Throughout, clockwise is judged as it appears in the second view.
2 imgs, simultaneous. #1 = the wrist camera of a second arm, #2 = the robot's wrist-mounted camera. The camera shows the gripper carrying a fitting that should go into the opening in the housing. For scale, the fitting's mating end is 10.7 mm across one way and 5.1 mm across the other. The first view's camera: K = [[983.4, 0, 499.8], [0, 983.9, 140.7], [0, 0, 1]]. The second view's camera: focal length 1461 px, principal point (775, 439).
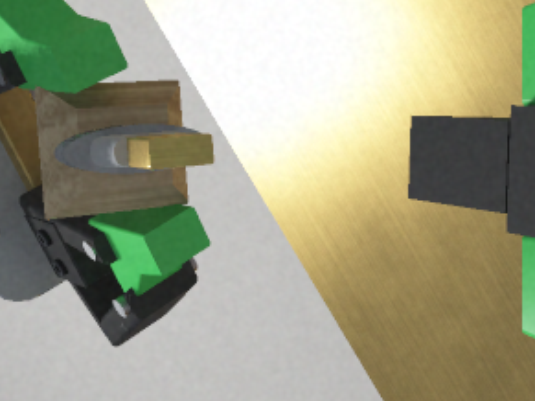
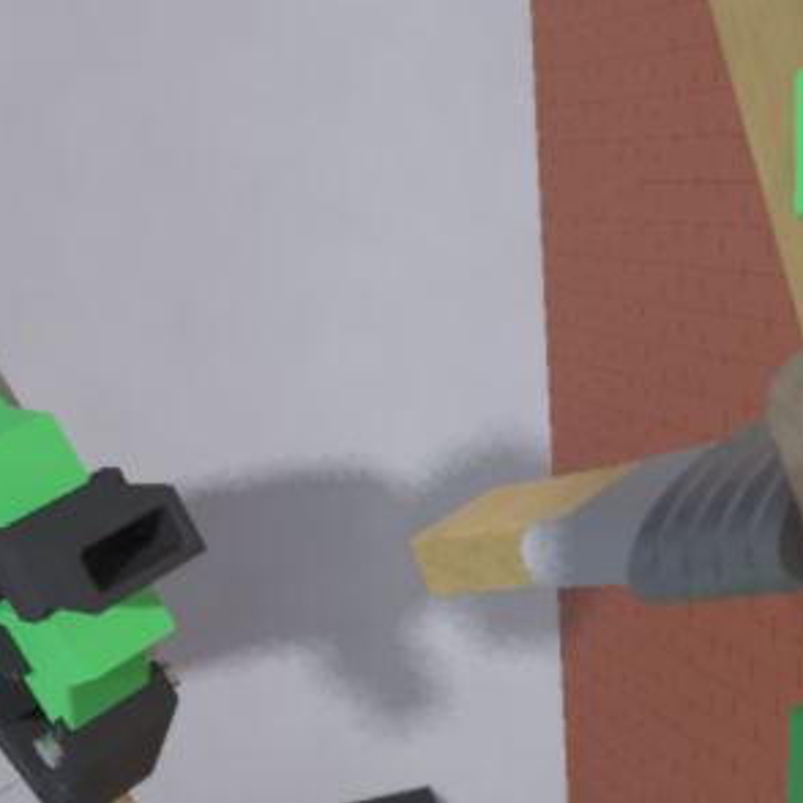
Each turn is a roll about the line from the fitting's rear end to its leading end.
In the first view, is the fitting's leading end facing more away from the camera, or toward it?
Toward
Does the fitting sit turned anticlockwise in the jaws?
Yes
